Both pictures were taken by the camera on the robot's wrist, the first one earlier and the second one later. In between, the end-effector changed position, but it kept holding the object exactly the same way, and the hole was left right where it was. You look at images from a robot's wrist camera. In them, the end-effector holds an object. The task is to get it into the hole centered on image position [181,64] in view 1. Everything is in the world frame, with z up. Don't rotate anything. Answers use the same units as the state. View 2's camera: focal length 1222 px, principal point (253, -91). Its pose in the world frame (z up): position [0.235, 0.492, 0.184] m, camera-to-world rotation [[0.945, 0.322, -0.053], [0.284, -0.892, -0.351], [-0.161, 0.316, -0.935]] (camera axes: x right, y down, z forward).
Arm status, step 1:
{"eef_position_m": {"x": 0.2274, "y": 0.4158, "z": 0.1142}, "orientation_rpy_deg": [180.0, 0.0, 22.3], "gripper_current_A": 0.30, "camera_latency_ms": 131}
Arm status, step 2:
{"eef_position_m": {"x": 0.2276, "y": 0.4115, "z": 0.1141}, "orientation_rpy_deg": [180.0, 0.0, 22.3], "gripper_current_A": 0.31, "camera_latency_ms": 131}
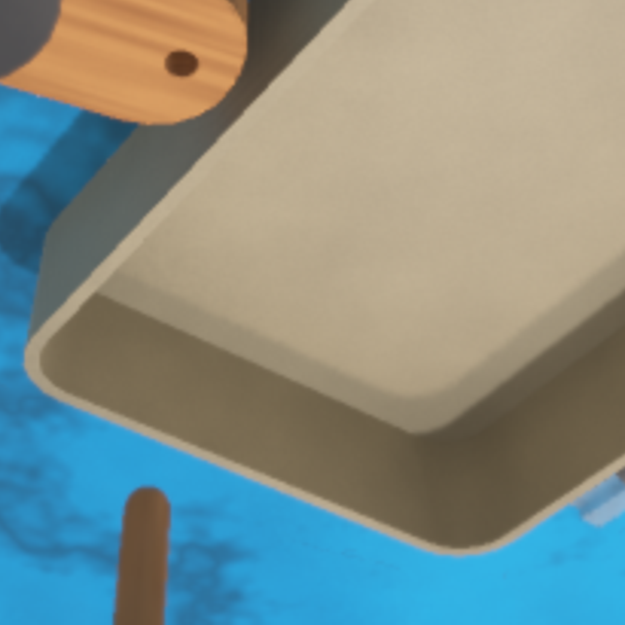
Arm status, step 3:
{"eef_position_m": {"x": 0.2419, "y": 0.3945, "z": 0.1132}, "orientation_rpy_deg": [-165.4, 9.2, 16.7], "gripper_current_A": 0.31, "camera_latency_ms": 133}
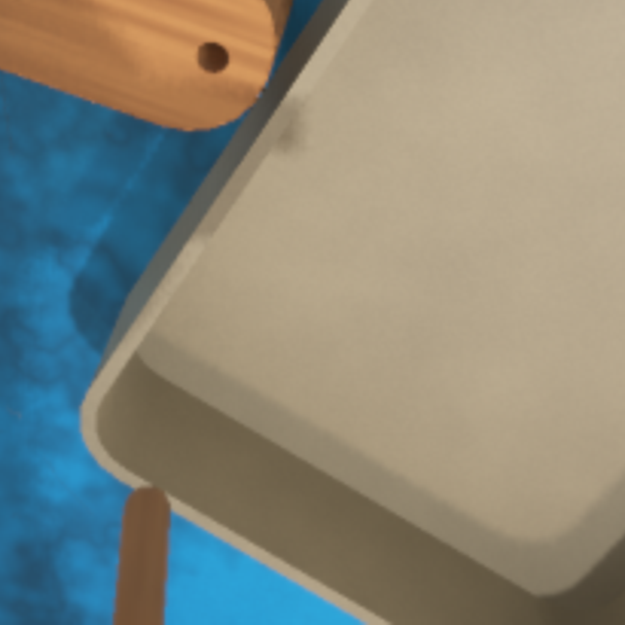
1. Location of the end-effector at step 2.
{"x": 0.2276, "y": 0.4115, "z": 0.1141}
